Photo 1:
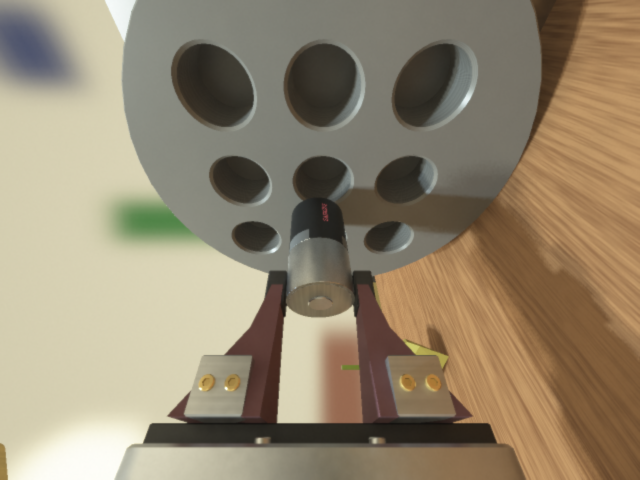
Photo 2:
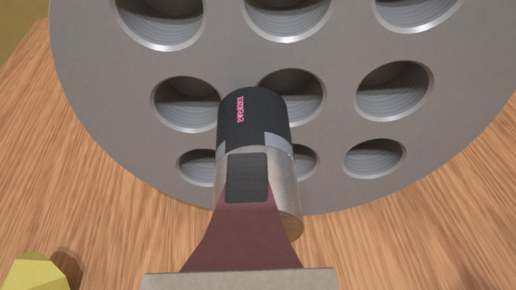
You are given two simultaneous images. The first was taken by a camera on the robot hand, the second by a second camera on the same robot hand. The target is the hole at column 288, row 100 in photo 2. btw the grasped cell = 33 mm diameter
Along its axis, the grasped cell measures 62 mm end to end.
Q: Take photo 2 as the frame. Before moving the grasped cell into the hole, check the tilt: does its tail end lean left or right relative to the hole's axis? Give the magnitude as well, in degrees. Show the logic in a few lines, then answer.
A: Tip at (252, 113)
20 mm back along its center line: (254, 145)
If it were straight, that would be at (252, 144)
The difference has a component of 1.2 px right
At about 2.3 px/mm, that's 1.2 / 2.3 = 0.5 mm
Its tail end leans asin(0.5 / 20) = 1° that way, so its tip points left
=> Right, 1°

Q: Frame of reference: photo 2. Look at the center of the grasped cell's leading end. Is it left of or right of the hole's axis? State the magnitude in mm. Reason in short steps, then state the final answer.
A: Tip at (252, 113), hole at (288, 100)
Gap along the axis ≈ 12.4 mm
Pushed straight in, it lands at (252, 96)
Its miss has a component of 35.7 px left
Scale that way ≈ 1.99 px/mm
Offset = 35.7 / 1.99 = 17.9 mm
=> Left, 17.9 mm

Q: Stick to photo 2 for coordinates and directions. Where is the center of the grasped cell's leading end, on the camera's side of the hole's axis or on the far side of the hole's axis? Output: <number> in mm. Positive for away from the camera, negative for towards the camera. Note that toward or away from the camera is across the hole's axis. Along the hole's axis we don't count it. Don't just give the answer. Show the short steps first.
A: Photo 2: tip at (252, 113), hole at (288, 100)
Photo 1: tip at (317, 217), hole at (323, 183)
Let g be the gap along the axis, d the offset away from photo 2's camera, and s the offset to the right in photo 2
s ≈ -17.9 mm
In photo 2 it looks 3.8 mm out along the axis: 0.64 g + 0.76 d + 0.06 s = 3.8
In photo 1 it looks -4.3 mm across the axis (right is positive): 1.0 d + 0.02 s = -4.3
Solving: g = 12.3 mm, d = -3.9 mm
=> -3.9
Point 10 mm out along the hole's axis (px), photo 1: (323, 192)
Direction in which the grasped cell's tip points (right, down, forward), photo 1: [-0.03, -0.72, 0.70]
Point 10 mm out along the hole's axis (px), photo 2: (290, 113)
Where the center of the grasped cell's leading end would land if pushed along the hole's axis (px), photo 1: (317, 205)

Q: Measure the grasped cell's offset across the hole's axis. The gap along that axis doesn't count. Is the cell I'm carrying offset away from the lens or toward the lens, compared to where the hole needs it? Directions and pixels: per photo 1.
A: It's offset away from the lens.

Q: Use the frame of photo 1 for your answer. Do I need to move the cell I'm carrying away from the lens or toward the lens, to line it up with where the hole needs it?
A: I need to move it toward the lens.

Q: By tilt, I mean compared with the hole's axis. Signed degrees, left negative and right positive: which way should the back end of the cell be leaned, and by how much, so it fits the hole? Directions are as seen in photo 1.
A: -2°

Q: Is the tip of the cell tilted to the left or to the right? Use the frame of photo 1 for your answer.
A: The tip is tilted to the left.
